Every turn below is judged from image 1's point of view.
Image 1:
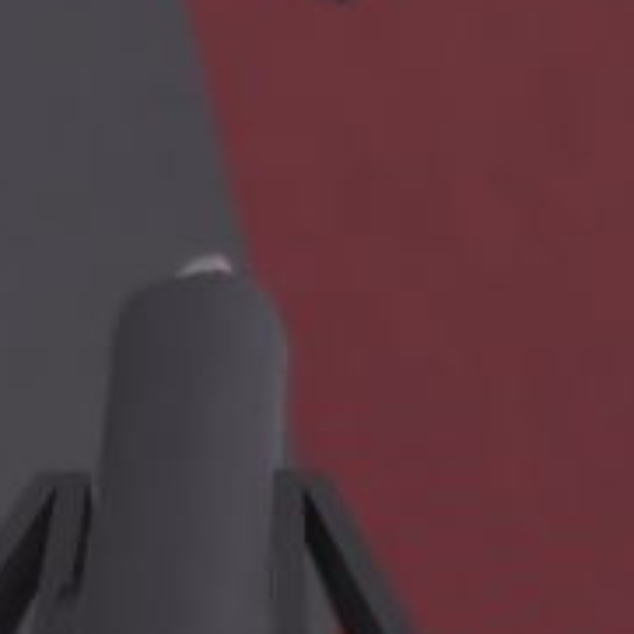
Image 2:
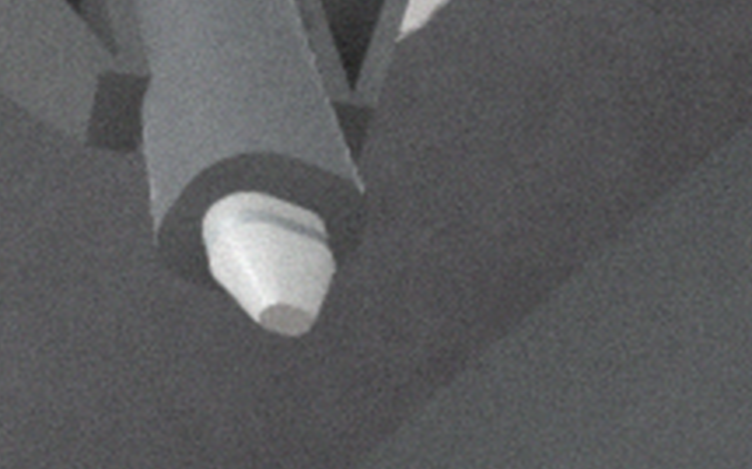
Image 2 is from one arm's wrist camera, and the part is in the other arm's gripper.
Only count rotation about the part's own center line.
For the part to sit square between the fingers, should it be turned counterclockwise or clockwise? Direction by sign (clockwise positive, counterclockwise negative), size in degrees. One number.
15
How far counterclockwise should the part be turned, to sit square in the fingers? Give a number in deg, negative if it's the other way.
-15
